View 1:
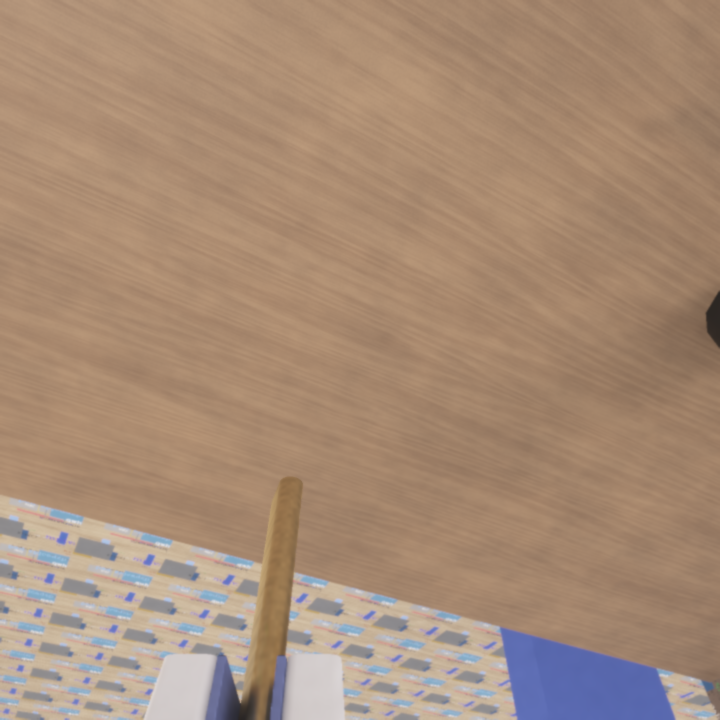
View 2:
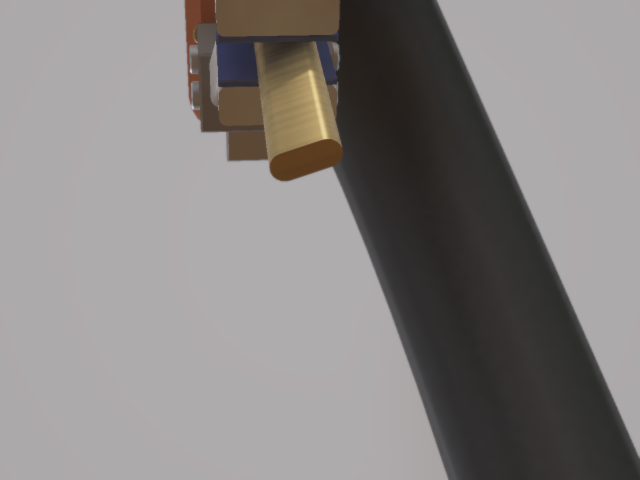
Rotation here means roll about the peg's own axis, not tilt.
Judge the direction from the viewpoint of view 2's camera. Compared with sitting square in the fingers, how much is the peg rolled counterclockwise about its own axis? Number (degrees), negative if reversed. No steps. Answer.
19.0

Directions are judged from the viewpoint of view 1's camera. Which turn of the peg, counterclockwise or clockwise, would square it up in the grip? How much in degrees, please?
Counterclockwise, 19.0 deg

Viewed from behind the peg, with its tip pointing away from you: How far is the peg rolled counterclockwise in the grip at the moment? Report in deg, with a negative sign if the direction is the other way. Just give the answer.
-19.0

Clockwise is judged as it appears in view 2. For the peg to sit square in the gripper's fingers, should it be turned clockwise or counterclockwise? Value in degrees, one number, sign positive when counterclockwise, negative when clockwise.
-19.0

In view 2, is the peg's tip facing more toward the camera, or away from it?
Toward
